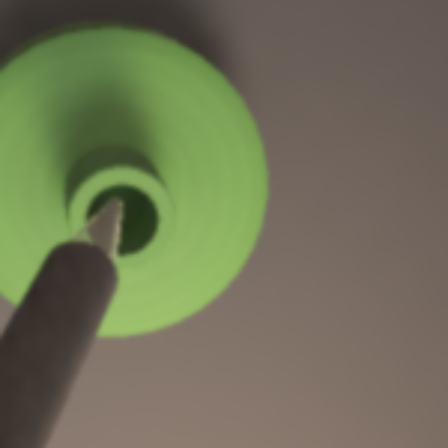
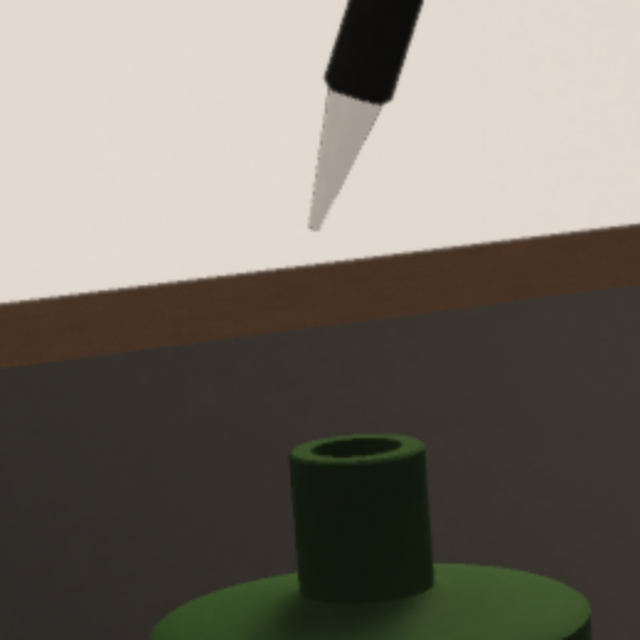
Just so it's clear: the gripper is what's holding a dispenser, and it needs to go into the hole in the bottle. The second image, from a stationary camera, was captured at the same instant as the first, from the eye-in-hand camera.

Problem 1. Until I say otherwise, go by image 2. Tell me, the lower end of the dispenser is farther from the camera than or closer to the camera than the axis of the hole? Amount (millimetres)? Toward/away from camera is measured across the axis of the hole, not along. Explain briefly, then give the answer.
Image 2: leading end at (313,229), hole at (356,447)
Image 1: leading end at (116,202), hole at (122,220)
Let g be the gap along the axis, d the offset away from image 2's camera, and s the offset to the right in image 2
s ≈ -3.3 mm
In image 2 it looks 27.0 mm out along the axis: 0.98 g + 0.2 d = 27.0
In image 1 it looks -2.3 mm out along the axis: 0.27 g + 0.92 d + 0.29 s = -2.3
Solving: g = 29.6 mm, d = -10.2 mm
=> Closer, 10.2 mm

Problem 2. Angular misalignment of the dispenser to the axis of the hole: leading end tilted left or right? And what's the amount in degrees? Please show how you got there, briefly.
Leading end at (313,229)
20 mm back along its center line: (362,74)
If it were straight, that would be at (300,67)
The difference has a component of 61.0 px right
At about 8.2 px/mm, that's 61.0 / 8.2 = 7.4 mm
Its rear end leans asin(7.4 / 20) = 22° that way, so its leading end points left
=> Left, 22°
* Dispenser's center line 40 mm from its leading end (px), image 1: (22,389)
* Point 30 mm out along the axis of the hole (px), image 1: (141,280)
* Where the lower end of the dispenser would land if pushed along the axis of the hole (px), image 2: (331,466)
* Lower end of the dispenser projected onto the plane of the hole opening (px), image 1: (101,156)
